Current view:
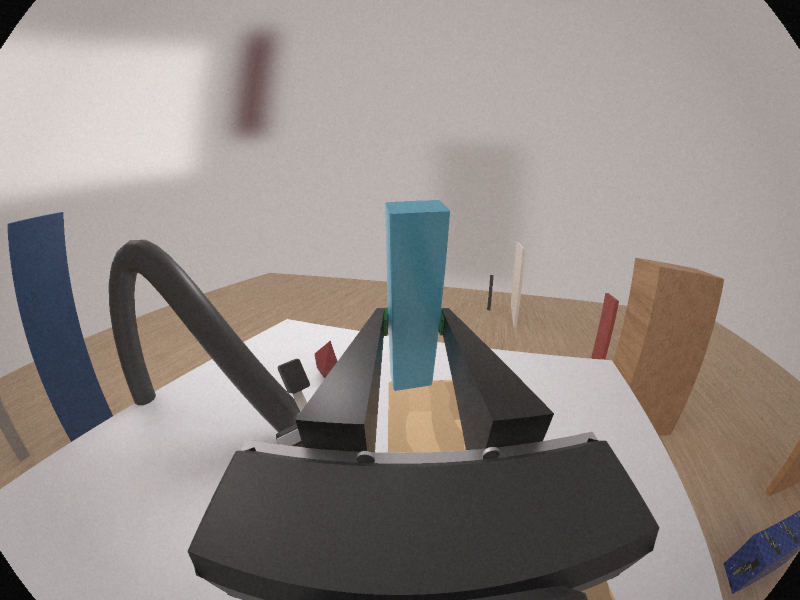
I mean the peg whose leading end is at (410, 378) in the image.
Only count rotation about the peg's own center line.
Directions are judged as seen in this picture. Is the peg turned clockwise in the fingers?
no

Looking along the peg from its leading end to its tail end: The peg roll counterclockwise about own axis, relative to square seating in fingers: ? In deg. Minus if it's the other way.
-10

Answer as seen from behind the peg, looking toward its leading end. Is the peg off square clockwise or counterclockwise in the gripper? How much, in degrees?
counterclockwise, 10 degrees

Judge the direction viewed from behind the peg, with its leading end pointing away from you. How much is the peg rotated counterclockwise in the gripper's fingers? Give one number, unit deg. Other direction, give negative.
+10
